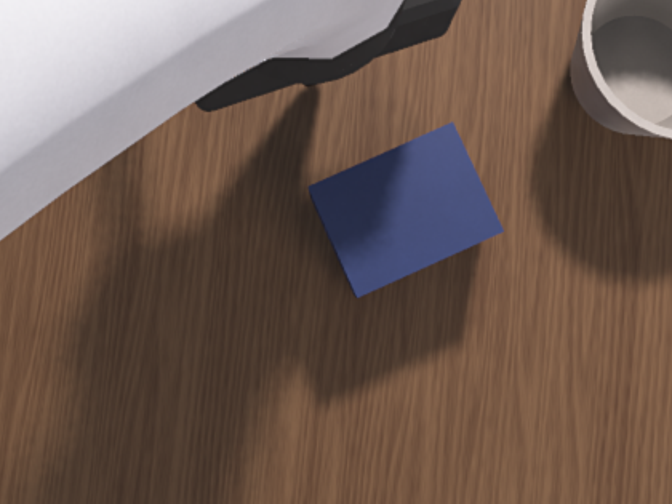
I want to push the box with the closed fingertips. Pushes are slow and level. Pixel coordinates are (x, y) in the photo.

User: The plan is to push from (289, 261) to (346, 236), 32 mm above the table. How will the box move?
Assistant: It slides along with almost no turn.

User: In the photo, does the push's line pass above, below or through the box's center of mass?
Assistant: Through it

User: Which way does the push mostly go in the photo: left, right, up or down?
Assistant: right
